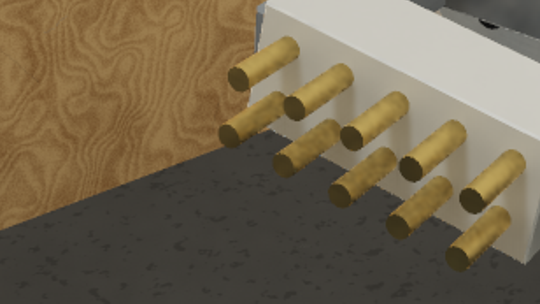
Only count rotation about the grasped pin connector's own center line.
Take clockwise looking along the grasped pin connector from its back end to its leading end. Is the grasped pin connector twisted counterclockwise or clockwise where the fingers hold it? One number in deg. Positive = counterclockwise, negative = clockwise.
6

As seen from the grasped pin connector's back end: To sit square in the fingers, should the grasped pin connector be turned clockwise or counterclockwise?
clockwise

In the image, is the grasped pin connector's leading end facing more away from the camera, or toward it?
toward

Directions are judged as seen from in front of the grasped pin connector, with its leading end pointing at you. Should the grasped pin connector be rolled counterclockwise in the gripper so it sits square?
yes
